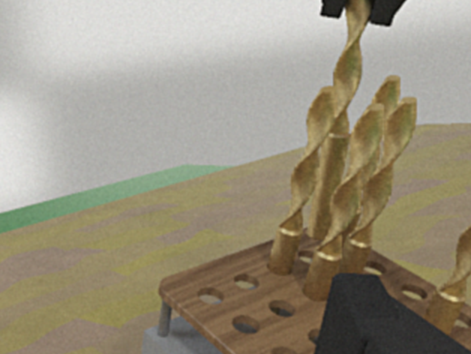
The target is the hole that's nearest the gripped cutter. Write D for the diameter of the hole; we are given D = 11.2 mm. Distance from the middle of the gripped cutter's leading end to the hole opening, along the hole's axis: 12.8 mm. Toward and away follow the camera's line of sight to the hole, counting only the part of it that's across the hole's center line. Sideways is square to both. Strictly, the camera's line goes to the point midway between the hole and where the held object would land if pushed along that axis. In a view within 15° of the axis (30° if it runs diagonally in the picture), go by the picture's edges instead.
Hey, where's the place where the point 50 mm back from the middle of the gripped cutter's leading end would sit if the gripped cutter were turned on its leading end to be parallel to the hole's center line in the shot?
(350, 132)
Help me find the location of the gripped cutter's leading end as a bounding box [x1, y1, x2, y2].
[308, 231, 328, 240]
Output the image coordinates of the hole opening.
(309, 256)
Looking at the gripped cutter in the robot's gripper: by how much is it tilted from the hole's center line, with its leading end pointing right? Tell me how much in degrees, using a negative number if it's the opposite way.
6
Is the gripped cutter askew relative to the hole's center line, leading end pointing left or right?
Right
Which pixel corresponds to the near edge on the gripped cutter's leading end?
(317, 240)
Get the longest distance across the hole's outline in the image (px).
25 px
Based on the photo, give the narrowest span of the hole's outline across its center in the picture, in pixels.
12 px
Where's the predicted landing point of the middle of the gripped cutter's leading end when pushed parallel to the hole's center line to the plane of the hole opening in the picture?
(311, 258)
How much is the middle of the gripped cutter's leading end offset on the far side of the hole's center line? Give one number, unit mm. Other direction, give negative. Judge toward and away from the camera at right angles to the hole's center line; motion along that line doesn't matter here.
-2
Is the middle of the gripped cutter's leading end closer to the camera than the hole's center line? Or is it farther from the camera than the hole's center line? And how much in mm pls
Closer, 2 mm
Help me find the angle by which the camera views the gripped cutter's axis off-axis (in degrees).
62°
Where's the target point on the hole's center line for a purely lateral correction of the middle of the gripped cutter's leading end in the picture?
(316, 233)
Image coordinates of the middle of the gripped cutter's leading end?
(318, 235)
